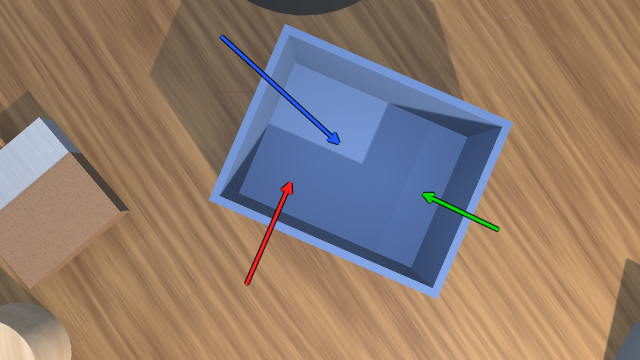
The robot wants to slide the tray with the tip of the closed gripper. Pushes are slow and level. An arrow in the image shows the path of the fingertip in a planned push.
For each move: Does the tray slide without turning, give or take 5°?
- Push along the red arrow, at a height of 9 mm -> No
